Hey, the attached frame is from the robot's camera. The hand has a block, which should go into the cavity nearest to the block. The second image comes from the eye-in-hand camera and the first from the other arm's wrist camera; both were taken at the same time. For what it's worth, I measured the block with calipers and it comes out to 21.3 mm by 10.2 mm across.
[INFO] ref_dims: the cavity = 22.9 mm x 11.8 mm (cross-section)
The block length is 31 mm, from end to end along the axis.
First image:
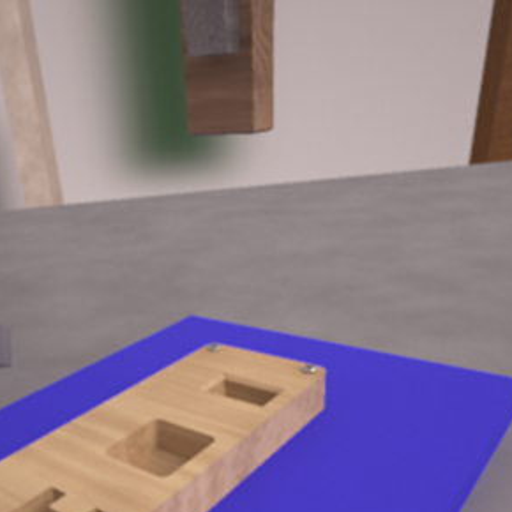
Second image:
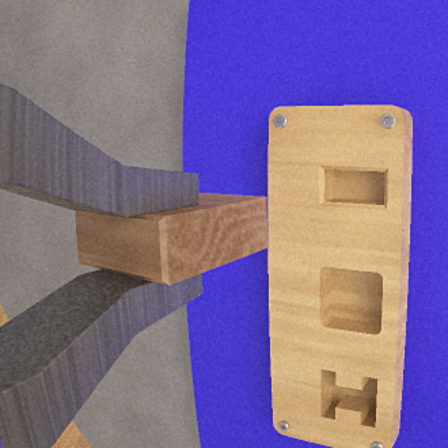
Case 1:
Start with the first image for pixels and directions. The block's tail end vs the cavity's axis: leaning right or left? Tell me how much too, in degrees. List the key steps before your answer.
Leading end at [230, 133]
10 mm back along its center line: [229, 91]
If it were straight, that would be at [229, 91]
The difference has a component of 0.0 px left
At about 3.8 px/mm, that's 0.0 / 3.8 = 0.0 mm
Its tail end leans asin(0.0 / 10) = 0° that way
Answer: 0°

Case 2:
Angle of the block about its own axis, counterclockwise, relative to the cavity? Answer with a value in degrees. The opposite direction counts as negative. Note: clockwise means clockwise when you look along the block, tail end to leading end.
1

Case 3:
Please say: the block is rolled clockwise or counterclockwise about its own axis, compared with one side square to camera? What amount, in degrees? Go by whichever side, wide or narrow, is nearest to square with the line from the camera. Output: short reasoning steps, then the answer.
Across its leading end, its midline runs from [201, 134] to [261, 132]
Square to the camera, that would run from [194, 135] to [267, 130]
So it's rolled about 34° clockwise
Answer: 34° clockwise
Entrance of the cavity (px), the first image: [241, 389]
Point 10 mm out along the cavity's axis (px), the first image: [240, 361]
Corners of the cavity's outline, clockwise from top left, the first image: [204, 388], [224, 375], [280, 389], [261, 404]
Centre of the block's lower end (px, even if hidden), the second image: [224, 217]
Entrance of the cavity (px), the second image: [352, 187]
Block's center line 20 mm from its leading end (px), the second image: [160, 232]
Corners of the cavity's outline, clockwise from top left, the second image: [322, 169], [383, 171], [383, 205], [322, 201]
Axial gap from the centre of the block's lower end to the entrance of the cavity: 77.6 mm
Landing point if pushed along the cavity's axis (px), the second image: [349, 187]
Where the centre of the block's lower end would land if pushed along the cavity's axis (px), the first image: [239, 388]
